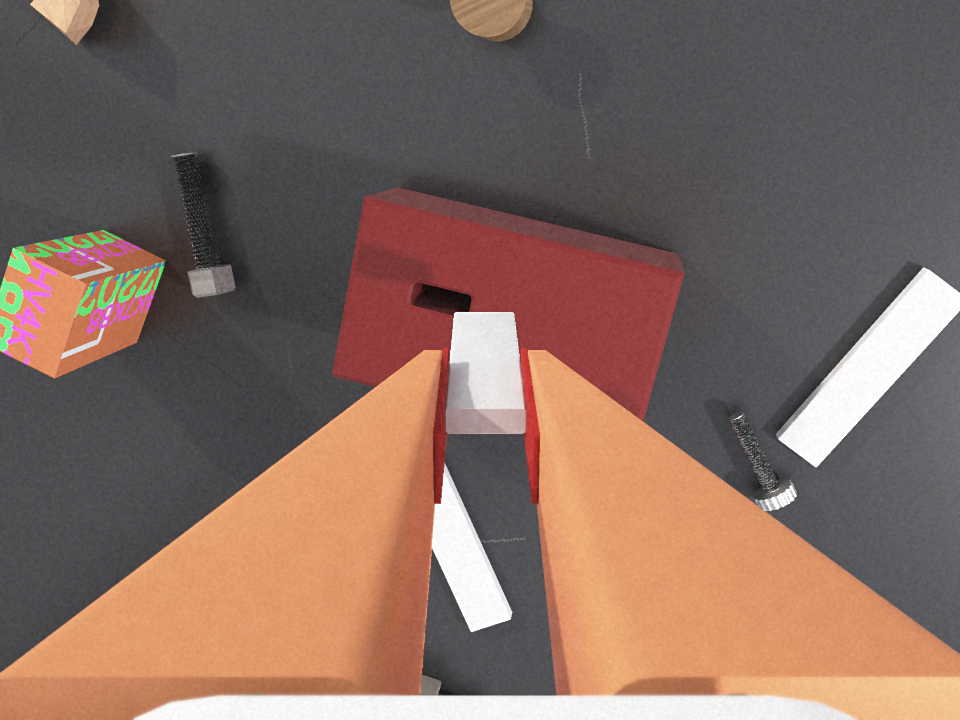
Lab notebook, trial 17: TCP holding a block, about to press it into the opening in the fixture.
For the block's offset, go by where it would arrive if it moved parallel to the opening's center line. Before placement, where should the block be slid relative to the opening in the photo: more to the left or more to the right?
It should be slid more to the left.
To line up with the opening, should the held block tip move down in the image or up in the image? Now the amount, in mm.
0.9 mm up
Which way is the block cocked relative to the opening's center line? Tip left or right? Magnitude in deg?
9° left
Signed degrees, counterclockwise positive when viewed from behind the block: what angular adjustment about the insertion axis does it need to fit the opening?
-12
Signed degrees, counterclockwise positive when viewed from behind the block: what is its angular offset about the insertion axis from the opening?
+12
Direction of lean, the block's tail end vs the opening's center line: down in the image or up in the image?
Down
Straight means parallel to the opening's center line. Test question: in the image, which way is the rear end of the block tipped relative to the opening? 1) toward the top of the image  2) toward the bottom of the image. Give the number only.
2
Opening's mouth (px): (440, 300)
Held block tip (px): (484, 321)
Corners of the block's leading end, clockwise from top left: (454, 312), (514, 312), (514, 331), (454, 331)
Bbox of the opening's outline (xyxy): [408, 281, 472, 319]
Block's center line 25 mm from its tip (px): (484, 354)
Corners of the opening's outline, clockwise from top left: (413, 281), (472, 296), (466, 319), (408, 305)
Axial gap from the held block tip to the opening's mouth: 21.3 mm
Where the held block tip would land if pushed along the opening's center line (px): (496, 305)
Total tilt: 10°
